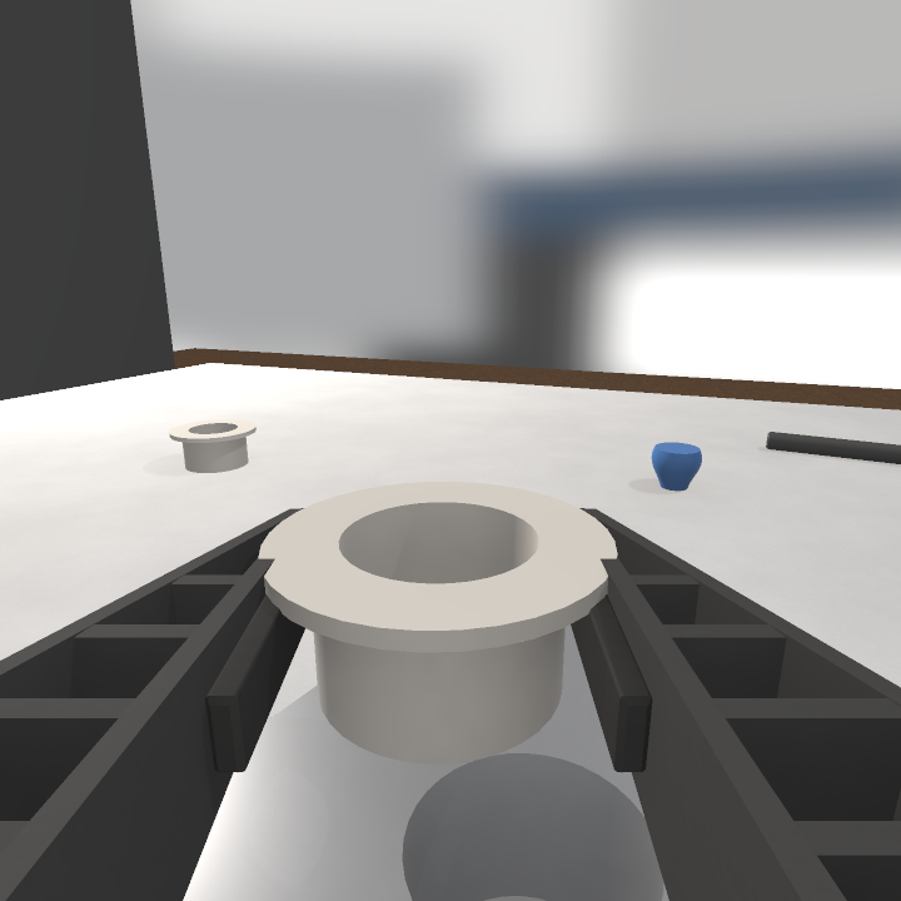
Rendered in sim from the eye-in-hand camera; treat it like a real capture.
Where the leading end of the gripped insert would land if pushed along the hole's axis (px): (441, 785)
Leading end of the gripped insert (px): (440, 675)
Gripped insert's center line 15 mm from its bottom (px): (439, 556)

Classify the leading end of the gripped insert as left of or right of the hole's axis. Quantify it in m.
Left, 0.010 m

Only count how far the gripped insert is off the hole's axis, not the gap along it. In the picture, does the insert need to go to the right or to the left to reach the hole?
It needs to go to the right.
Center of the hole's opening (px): (530, 845)
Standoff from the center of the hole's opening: 0.016 m
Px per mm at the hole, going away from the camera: 7.9
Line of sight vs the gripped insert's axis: 55°

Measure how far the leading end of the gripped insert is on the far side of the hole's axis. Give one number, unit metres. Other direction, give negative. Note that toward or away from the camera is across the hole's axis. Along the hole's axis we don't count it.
0.008

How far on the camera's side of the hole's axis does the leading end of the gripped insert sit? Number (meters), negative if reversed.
-0.008
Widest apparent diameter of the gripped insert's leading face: 243 px
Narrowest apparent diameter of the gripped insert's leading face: 150 px
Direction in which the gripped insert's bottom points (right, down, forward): [0.00, 0.96, 0.27]
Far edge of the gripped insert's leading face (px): (448, 613)
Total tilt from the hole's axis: 0°
